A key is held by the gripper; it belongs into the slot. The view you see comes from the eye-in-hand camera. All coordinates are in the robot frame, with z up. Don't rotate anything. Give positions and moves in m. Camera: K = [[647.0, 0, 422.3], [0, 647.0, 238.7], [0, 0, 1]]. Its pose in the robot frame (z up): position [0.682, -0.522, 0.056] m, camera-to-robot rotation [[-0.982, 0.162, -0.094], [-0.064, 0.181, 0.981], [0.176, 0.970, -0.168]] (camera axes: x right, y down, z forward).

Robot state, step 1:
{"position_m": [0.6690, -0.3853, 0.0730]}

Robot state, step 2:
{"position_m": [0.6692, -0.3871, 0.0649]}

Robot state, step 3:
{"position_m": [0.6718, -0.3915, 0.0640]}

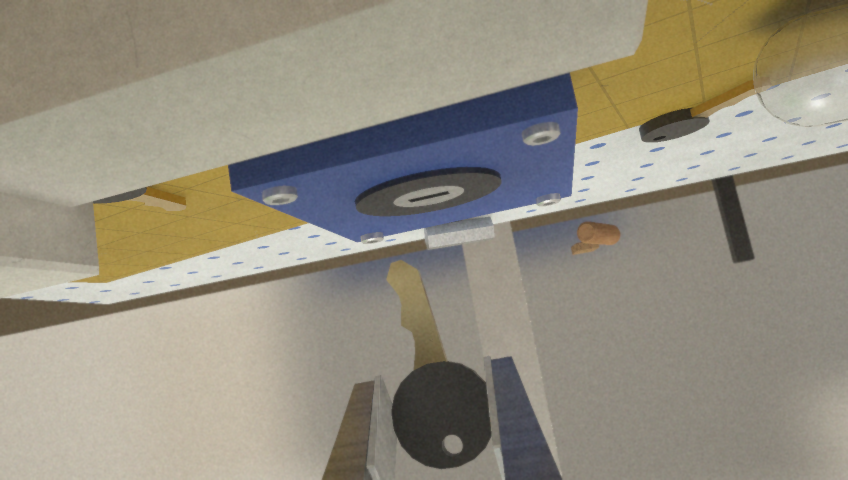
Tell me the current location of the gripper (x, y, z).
[0.6718, -0.3915, 0.0640]

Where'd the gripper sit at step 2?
[0.6692, -0.3871, 0.0649]
